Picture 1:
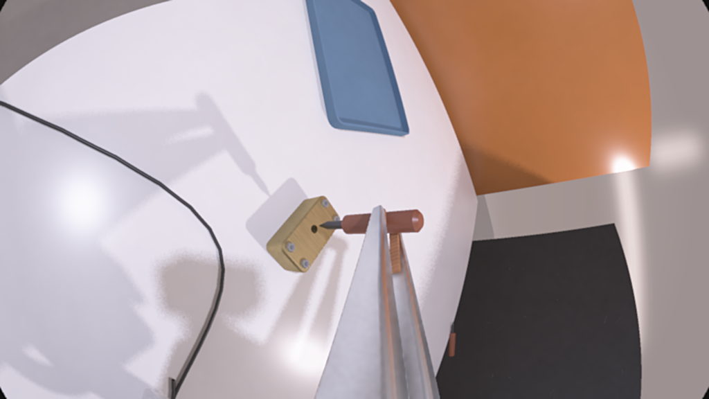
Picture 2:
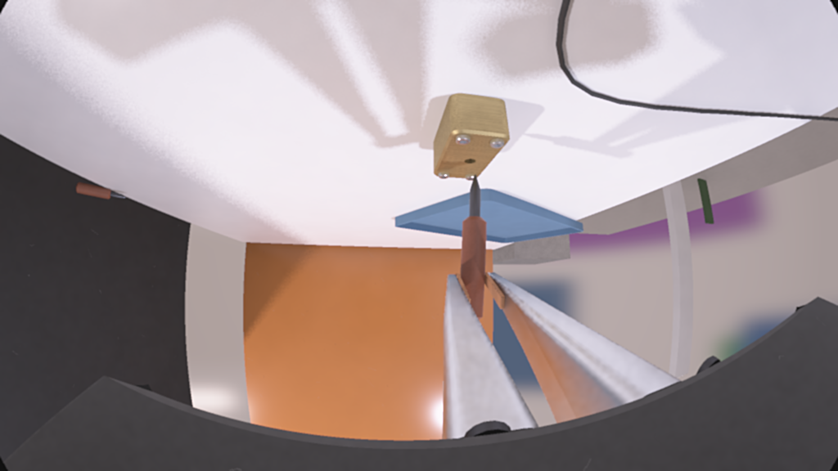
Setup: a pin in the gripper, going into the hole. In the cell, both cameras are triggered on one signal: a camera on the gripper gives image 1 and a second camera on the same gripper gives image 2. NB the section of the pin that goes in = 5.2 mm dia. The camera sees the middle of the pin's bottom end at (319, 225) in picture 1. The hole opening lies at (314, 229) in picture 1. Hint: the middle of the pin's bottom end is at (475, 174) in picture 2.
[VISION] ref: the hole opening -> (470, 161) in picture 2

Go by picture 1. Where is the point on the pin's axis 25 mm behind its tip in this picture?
(350, 224)

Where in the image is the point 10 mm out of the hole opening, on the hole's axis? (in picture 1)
(324, 228)

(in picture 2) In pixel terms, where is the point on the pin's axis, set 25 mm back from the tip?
(474, 225)

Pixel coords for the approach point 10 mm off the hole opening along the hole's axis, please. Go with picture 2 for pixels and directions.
(471, 180)

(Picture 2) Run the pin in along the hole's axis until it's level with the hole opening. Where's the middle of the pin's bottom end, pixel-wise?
(474, 161)

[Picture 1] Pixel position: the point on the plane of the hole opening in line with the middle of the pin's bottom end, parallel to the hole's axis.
(312, 226)

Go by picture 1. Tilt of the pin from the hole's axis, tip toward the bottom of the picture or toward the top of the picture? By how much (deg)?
Up, 2 degrees

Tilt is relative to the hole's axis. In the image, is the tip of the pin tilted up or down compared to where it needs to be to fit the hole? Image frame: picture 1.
up

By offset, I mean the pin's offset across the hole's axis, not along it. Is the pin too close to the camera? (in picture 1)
Yes.

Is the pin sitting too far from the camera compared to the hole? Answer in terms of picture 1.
No

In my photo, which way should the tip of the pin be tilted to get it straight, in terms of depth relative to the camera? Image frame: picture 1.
Away from the camera

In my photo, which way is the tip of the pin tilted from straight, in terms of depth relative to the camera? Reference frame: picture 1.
Toward the camera

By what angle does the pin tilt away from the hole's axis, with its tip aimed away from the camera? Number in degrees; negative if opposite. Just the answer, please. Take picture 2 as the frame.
1
